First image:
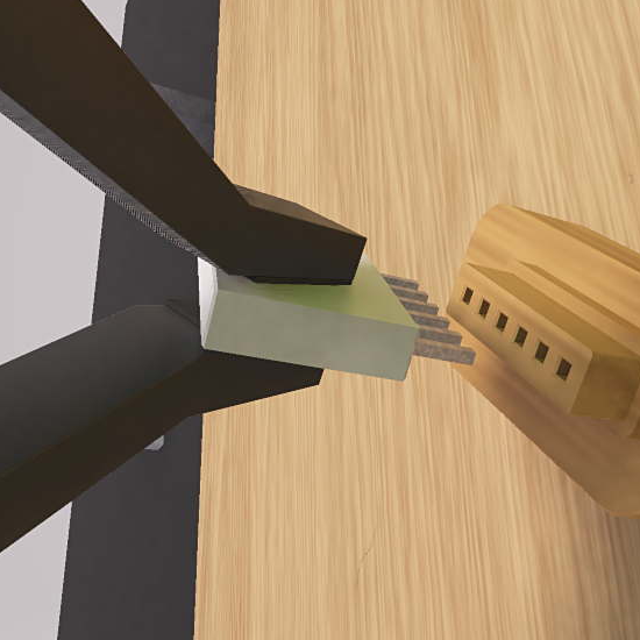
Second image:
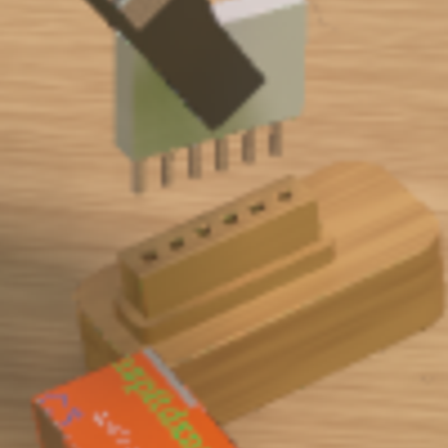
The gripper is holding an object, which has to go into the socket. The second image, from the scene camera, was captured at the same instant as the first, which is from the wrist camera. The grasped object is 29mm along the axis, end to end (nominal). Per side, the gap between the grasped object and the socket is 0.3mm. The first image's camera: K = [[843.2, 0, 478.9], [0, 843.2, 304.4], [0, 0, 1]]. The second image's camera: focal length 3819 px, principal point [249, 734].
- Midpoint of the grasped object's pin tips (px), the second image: [207, 173]
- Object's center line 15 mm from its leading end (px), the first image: [323, 295]
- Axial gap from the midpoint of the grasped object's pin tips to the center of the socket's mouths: 10.6 mm
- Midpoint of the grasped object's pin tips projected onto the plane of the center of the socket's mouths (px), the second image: [215, 225]
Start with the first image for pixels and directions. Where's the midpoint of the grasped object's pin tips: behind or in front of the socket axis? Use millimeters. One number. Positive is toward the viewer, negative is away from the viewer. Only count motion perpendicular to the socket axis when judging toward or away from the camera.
0.1
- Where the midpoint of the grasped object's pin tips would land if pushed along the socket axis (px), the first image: [509, 331]
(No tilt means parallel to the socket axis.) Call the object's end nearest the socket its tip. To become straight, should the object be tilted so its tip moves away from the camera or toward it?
It should be tilted so its tip moves away from the camera.
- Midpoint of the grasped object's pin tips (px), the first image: [441, 318]
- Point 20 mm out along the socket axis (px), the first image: [373, 303]
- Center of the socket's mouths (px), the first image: [509, 329]
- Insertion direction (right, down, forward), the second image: [0.10, 0.69, 0.71]
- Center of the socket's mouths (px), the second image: [217, 225]
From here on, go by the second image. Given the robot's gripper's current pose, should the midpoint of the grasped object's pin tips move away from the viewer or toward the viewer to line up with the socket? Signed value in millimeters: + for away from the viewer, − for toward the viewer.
-0.1
